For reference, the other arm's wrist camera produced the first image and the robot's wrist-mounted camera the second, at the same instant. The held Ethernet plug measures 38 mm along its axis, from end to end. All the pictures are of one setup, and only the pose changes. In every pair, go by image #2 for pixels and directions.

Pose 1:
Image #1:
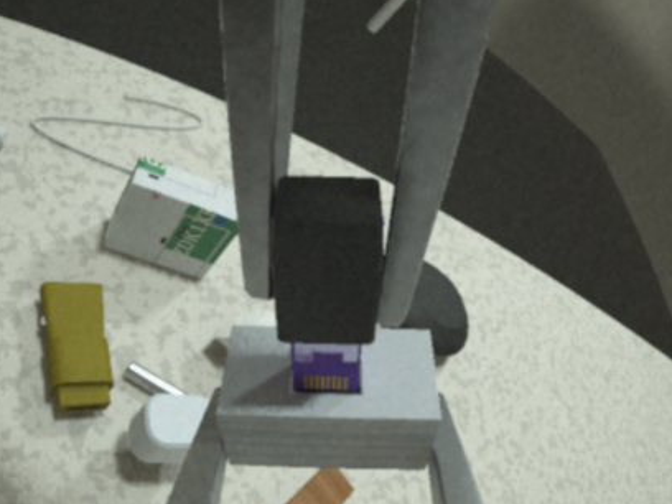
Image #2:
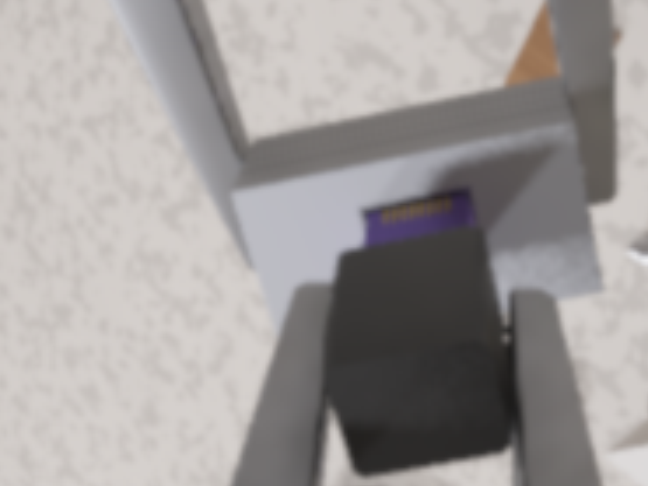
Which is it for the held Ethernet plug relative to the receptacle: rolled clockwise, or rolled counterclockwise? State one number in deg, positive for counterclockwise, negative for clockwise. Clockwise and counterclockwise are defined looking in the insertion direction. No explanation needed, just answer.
0
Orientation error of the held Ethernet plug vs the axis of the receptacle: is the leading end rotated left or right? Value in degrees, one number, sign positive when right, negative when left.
0
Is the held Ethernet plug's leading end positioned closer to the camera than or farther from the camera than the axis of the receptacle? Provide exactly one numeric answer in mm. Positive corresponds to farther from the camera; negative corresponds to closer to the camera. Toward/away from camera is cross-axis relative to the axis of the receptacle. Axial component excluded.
0.0
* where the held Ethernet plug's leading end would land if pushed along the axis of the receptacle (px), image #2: [423, 228]

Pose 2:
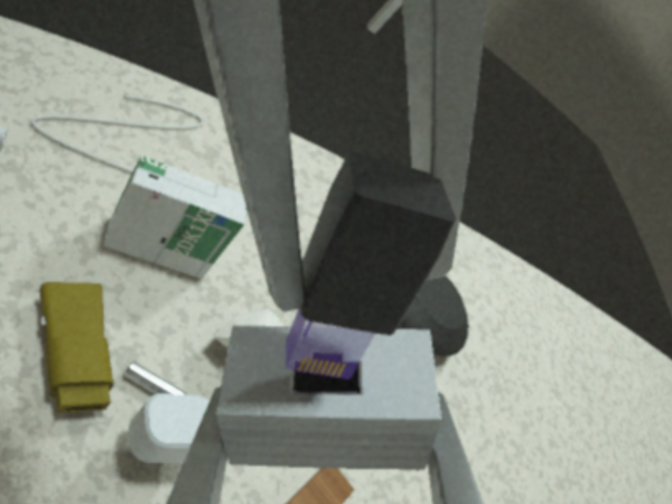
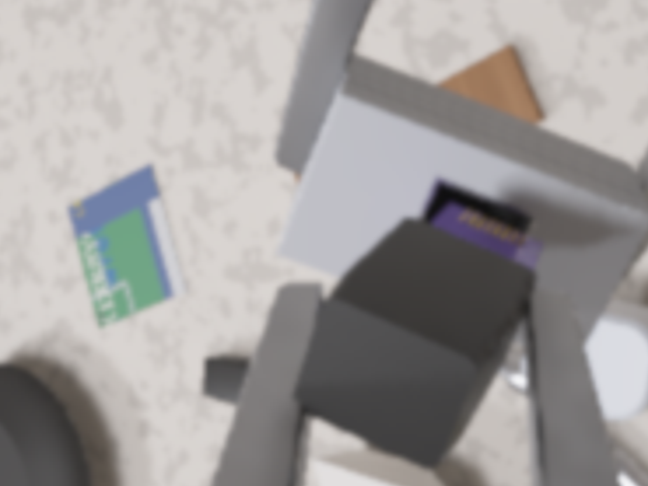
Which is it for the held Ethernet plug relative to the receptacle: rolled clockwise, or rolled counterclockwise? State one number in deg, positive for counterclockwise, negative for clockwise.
4
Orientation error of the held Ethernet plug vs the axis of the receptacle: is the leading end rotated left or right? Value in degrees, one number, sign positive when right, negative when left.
15
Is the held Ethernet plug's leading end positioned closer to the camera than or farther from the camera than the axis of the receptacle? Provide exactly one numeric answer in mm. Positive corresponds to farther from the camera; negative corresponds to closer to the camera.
1.2
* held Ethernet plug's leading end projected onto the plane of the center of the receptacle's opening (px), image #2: [486, 233]

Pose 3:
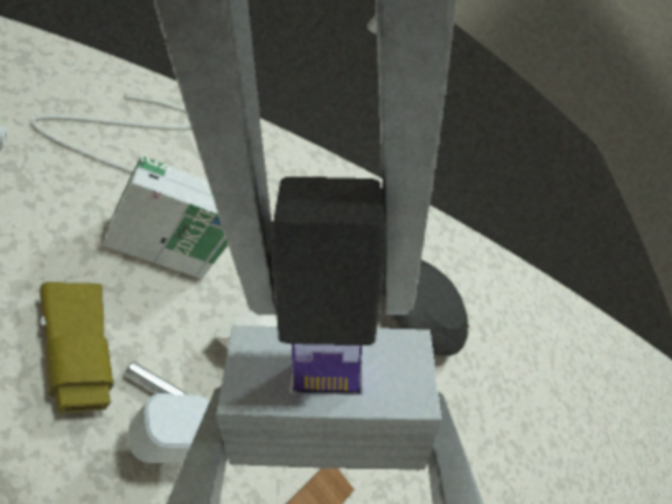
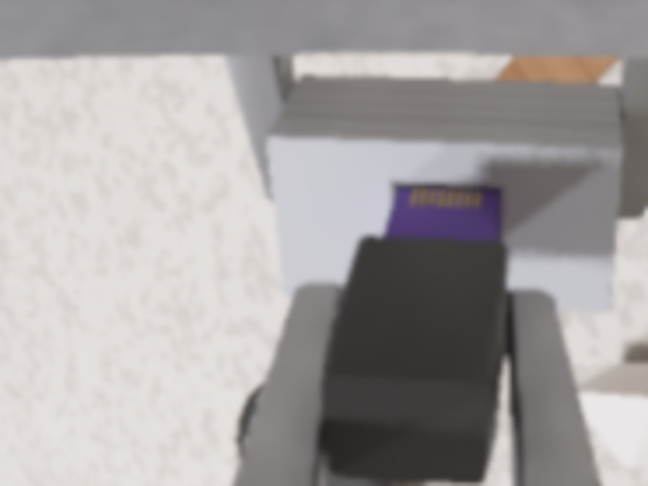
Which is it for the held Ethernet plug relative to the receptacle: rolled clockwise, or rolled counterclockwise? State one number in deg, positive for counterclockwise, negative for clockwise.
0
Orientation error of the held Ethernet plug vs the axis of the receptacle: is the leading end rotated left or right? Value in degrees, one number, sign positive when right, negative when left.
0
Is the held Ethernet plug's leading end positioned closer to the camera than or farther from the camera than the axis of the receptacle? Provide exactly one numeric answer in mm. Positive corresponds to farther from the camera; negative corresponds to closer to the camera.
-0.1
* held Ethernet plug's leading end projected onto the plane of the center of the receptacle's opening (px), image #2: [448, 213]

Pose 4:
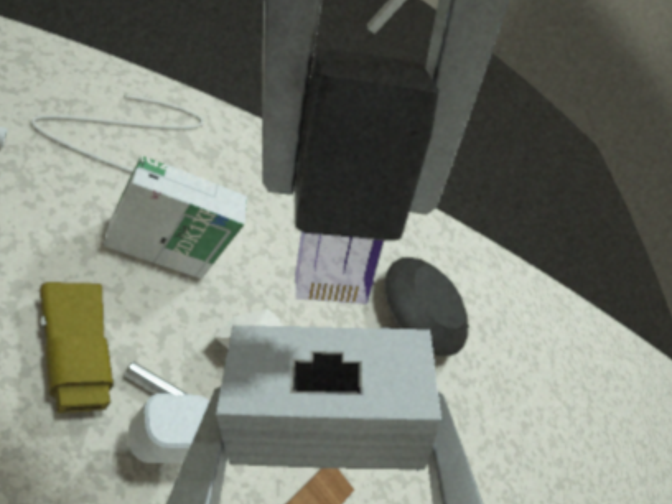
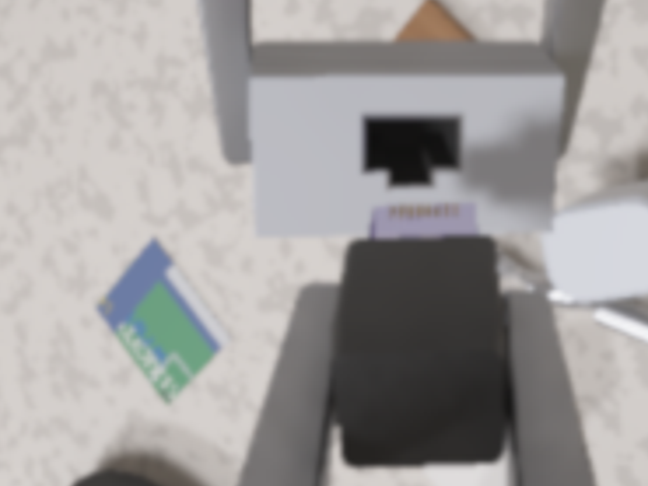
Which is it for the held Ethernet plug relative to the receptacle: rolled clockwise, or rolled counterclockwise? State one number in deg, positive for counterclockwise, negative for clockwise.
5
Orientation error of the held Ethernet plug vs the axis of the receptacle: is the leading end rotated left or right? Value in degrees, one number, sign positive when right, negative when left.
7
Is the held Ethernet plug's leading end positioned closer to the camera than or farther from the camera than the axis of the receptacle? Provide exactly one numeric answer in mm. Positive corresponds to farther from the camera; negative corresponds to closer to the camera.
4.0
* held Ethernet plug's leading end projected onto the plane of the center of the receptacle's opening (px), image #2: [409, 174]
